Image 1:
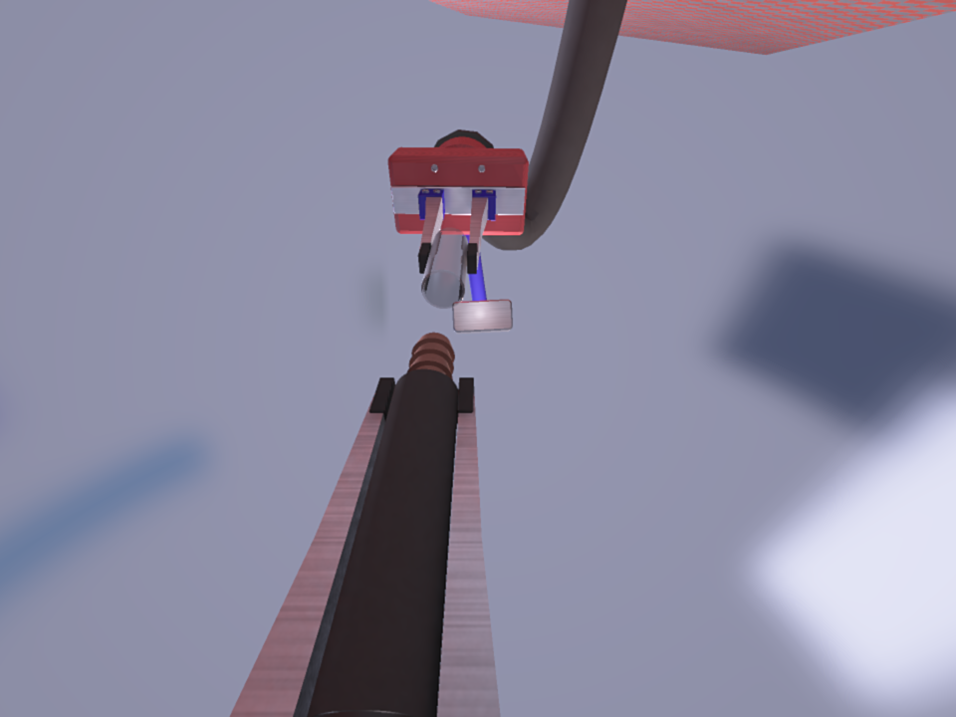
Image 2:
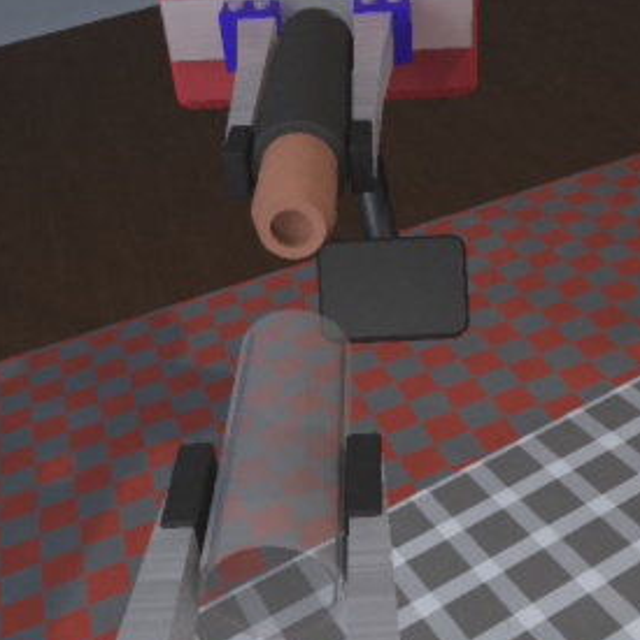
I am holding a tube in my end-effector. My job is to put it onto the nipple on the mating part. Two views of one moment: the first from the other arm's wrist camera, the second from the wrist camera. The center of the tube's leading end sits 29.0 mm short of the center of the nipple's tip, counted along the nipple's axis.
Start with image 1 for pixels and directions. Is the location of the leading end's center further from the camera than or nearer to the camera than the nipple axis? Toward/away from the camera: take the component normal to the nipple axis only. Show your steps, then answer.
Leading end at (443, 290), nipple at (434, 345)
Gap along the axis ≈ 29.0 mm
Pushed straight on, it lands at (437, 324)
Its miss has a component of 21.1 px nearer to the camera
Scale that way ≈ 2.08 px/mm
Offset = 21.1 / 2.08 = 10.1 mm
Answer: Nearer
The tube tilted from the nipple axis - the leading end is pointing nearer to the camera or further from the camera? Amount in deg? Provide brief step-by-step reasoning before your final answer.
Leading end at (443, 290)
50 mm back along its center line: (450, 247)
If it were straight, that would be at (450, 247)
The difference has a component of 0.0 px further from the camera
At about 1.74 px/mm, that's 0.0 / 1.74 = 0.0 mm
Its rear end leans asin(0.0 / 50) = 0° that way
Answer: 0 deg
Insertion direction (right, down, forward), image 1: [0.00, 0.60, -0.80]
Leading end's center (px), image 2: (296, 355)
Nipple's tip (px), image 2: (291, 229)
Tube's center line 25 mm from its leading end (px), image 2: (287, 447)
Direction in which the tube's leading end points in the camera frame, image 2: [-0.04, -0.60, 0.80]
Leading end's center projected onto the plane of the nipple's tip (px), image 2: (305, 272)
